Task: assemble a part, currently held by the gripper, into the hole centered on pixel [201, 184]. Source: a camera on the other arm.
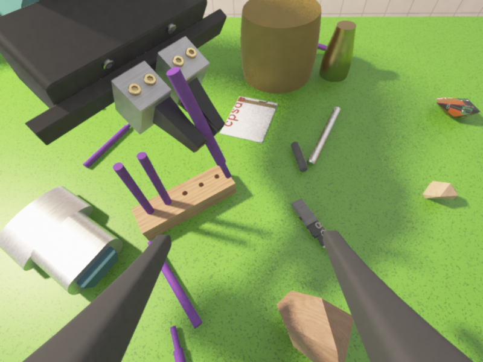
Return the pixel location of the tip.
(228, 176)
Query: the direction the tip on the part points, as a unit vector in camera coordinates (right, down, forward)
[0.29, 0.60, 0.75]
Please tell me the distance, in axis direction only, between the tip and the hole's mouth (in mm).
44 mm
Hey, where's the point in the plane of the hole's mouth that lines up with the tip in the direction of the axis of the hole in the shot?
(233, 210)
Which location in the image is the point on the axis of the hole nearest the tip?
(189, 147)
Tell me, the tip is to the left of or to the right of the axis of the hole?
Right
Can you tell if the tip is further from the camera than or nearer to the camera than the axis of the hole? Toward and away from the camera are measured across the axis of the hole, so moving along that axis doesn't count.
Nearer
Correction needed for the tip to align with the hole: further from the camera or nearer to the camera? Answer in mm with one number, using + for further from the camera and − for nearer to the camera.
29
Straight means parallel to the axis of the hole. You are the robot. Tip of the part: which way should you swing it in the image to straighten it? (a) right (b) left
b
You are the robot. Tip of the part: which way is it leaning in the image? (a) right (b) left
a
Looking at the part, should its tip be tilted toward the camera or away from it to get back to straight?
away
